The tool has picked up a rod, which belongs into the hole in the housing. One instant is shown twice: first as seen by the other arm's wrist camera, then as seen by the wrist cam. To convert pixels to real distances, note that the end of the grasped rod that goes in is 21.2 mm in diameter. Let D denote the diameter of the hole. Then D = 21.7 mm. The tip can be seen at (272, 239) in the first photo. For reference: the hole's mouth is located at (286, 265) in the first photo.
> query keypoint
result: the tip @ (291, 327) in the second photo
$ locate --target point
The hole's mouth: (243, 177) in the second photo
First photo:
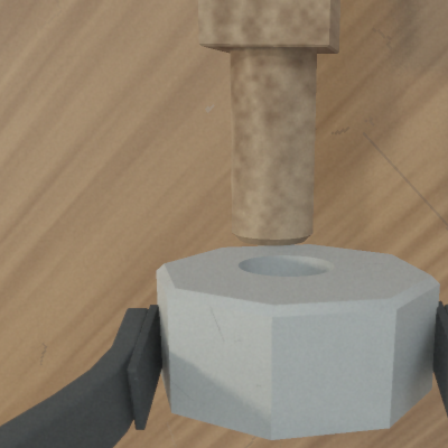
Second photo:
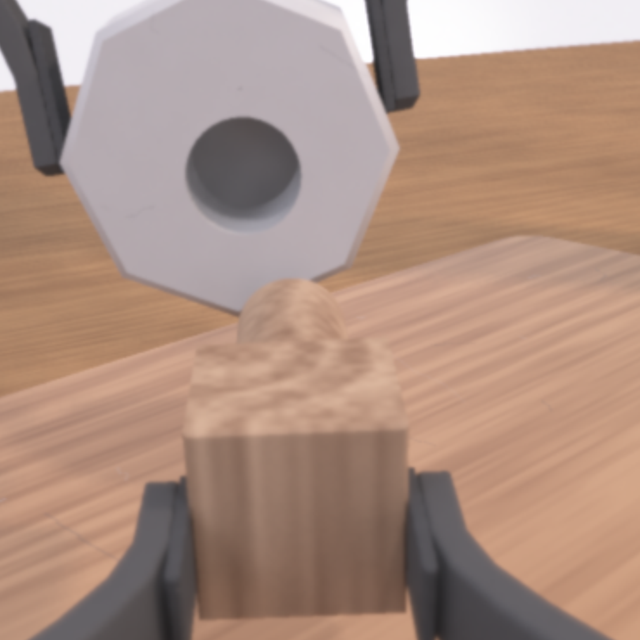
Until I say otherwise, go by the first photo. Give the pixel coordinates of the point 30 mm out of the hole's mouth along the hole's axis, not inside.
(288, 126)

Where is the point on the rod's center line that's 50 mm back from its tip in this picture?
(273, 35)

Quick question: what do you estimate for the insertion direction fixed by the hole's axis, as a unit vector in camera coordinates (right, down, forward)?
[-0.01, 0.95, 0.31]

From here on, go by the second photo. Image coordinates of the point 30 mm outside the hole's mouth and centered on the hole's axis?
(238, 219)

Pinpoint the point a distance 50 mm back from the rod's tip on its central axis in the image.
(295, 435)

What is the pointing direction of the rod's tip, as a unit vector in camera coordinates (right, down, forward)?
[0.00, -0.48, 0.88]

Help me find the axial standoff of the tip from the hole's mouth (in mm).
0.2 mm

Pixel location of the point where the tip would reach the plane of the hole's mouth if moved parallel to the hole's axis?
(291, 326)

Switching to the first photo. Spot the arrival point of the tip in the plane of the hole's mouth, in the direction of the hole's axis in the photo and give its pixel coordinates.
(272, 240)

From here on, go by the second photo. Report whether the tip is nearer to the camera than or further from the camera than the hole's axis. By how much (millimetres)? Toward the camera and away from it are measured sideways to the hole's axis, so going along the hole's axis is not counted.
Further, 29.0 mm

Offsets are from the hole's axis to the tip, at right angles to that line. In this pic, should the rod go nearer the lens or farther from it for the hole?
Nearer

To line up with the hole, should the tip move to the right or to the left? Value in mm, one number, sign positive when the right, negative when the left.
-9.7

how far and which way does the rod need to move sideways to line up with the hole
9.7 mm left
